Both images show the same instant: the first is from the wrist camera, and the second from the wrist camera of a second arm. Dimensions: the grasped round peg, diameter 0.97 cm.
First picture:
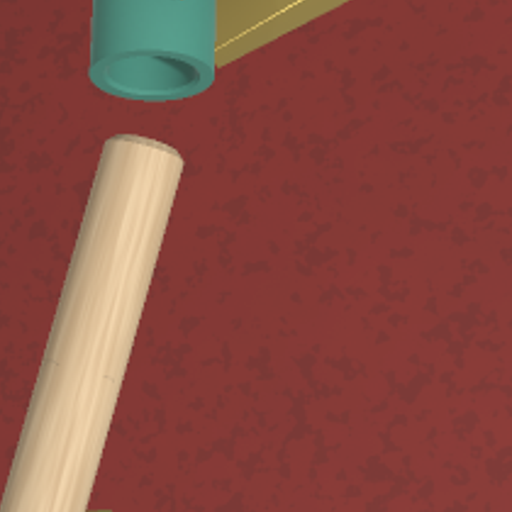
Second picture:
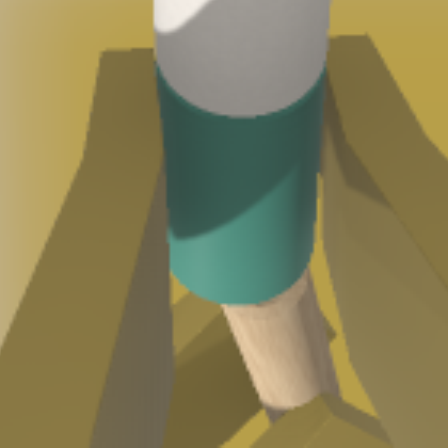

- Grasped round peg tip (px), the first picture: (146, 143)
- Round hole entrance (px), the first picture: (151, 76)
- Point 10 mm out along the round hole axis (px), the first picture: (148, 153)
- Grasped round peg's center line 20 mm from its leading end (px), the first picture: (101, 303)
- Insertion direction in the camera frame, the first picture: [0.08, -0.94, 0.33]
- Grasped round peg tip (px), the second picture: (259, 267)
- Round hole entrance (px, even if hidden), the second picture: (237, 235)
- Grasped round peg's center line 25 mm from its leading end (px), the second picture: (277, 324)
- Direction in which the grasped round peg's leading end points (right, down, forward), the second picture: [-0.12, -0.49, -0.86]
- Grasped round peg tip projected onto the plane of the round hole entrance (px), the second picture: (260, 225)
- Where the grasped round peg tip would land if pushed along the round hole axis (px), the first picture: (149, 84)

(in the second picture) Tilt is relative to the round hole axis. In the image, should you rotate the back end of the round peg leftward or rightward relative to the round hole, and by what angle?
Leftward, 5°

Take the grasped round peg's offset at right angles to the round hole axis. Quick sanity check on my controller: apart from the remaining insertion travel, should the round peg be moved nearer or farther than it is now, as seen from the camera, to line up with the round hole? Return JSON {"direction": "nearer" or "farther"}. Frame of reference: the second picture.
{"direction": "nearer"}

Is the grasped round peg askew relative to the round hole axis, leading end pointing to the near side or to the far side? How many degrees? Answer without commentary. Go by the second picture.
17 deg to the near side
